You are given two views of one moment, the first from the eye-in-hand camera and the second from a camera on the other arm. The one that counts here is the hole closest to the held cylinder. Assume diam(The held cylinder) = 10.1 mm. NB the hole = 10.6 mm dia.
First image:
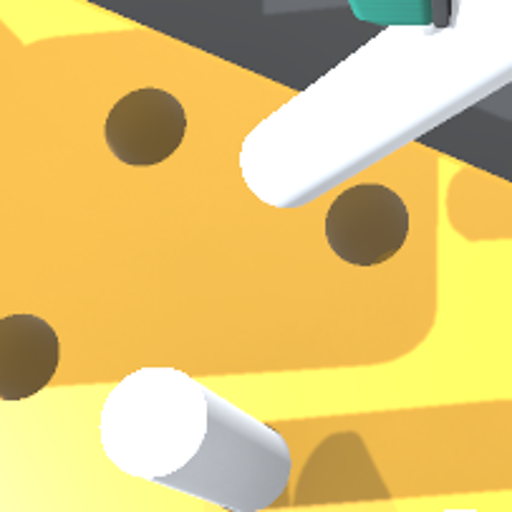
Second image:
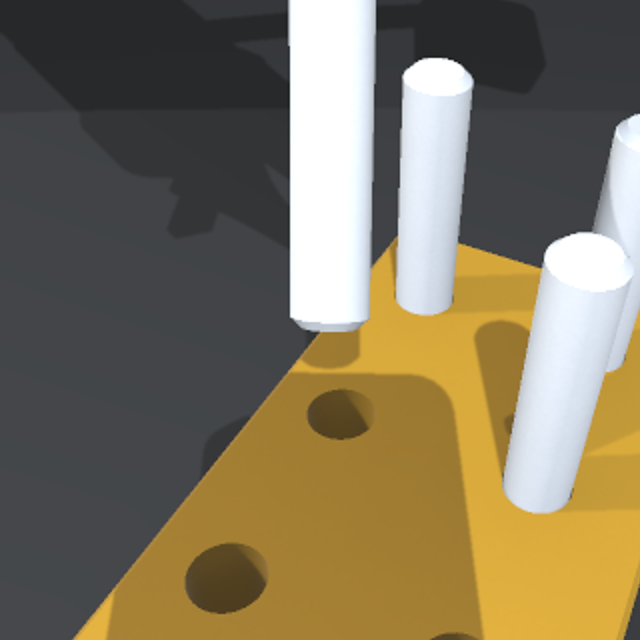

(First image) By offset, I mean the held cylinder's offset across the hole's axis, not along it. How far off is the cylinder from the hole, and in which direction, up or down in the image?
0.7 mm up
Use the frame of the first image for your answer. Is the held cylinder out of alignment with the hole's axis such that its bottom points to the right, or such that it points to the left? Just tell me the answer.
Left
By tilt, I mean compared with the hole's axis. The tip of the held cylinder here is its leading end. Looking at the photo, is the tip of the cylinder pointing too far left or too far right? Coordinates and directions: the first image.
It's pointing too far left.
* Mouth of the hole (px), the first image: (366, 224)
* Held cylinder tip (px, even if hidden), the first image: (280, 166)
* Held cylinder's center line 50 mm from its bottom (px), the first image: (495, 21)
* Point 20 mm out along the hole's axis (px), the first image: (341, 179)
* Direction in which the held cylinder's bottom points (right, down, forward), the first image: [-0.51, 0.32, 0.80]
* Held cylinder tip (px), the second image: (330, 327)
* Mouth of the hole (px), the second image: (341, 413)
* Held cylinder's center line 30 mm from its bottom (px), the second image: (332, 81)
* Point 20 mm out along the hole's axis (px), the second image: (338, 314)
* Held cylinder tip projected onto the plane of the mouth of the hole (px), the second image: (334, 444)
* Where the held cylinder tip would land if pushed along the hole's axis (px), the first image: (316, 219)
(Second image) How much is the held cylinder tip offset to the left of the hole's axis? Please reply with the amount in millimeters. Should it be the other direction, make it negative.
1.2
